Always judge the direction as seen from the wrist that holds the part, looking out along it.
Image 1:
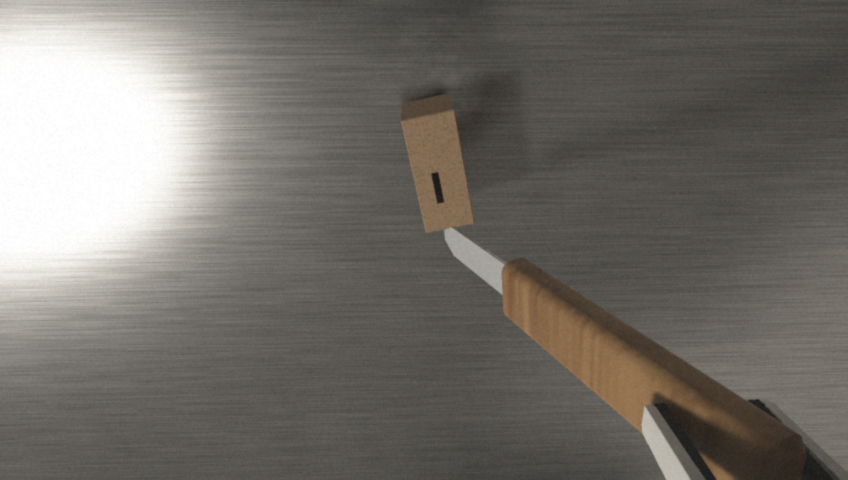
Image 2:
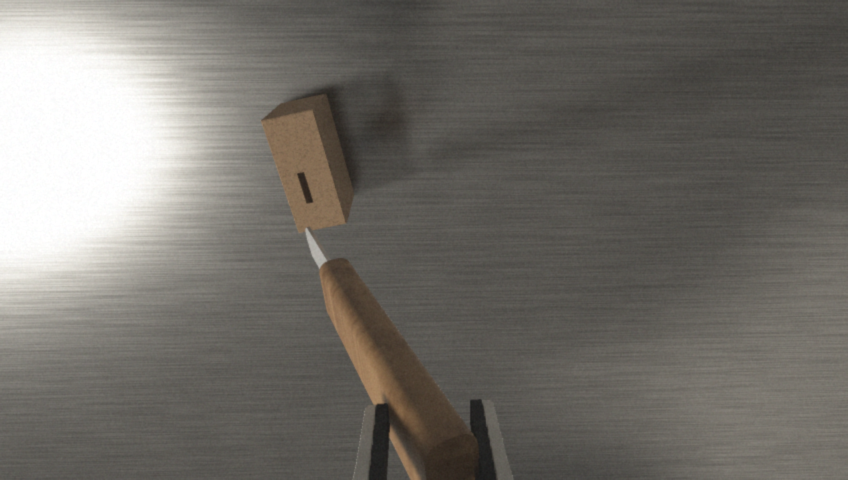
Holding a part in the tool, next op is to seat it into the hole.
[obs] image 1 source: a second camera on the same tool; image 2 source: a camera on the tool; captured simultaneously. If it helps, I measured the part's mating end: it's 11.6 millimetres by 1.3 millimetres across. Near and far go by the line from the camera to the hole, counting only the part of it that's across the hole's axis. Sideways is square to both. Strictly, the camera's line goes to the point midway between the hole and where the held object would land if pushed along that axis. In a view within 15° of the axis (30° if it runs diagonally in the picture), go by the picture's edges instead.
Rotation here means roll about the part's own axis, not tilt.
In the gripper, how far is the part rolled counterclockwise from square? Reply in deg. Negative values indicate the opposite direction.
+4
